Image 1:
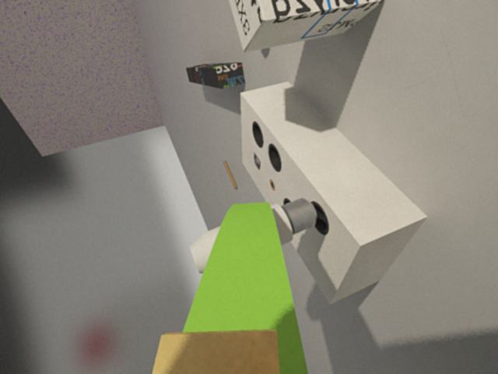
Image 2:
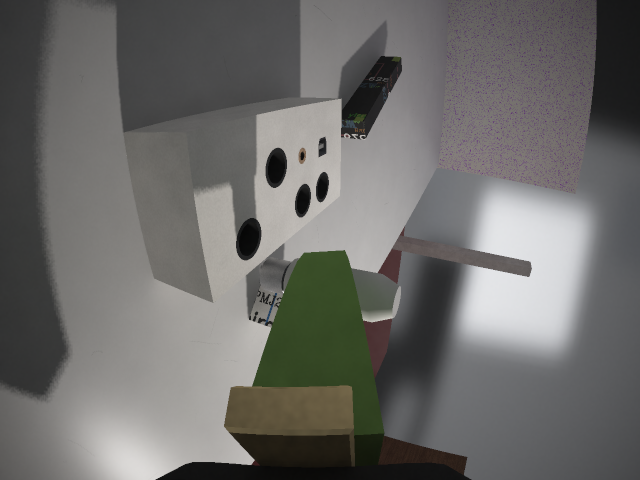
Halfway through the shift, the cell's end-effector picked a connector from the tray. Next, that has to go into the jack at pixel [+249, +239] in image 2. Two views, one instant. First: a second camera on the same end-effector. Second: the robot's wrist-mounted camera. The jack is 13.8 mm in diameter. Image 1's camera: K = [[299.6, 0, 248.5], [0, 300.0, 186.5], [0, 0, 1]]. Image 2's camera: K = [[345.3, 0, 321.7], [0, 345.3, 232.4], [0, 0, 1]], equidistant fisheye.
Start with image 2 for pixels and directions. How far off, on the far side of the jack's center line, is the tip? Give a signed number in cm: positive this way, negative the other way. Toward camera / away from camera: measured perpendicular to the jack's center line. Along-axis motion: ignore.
0.6
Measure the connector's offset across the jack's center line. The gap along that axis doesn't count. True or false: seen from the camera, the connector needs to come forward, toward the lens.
True
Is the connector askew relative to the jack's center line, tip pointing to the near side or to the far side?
far side
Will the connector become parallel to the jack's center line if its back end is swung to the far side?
yes
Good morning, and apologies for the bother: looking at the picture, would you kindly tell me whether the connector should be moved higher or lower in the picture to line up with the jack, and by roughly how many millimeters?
Higher, by 11 mm
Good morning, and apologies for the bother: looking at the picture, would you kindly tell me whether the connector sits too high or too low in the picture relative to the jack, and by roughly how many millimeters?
Too low, by 11 mm
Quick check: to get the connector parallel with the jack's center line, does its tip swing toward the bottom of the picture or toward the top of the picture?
up
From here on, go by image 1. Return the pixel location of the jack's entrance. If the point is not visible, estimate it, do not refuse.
(318, 218)
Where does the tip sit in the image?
(310, 210)
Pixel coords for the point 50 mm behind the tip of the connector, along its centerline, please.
(203, 256)
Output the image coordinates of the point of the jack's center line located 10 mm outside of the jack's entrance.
(300, 225)
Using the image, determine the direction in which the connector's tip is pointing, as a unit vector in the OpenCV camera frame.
[0.91, -0.35, 0.23]
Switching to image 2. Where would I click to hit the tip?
(265, 272)
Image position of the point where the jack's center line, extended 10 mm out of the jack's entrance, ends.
(270, 244)
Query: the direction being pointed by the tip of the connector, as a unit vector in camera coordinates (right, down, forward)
[-0.90, -0.14, 0.41]
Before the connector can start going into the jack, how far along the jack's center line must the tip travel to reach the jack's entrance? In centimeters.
0.8 cm
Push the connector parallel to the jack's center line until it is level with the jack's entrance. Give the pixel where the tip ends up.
(249, 268)
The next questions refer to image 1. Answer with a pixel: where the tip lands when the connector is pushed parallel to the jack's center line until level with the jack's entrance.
(325, 204)
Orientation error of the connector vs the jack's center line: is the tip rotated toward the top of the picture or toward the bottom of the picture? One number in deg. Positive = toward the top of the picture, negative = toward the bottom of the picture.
2
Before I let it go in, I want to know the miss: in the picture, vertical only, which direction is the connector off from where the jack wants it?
Up
